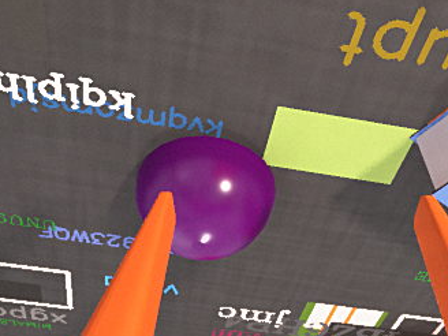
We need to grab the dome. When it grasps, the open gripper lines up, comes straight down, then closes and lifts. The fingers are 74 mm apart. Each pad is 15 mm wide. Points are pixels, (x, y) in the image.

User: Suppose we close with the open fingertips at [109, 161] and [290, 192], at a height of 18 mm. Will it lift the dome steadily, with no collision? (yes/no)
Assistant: no
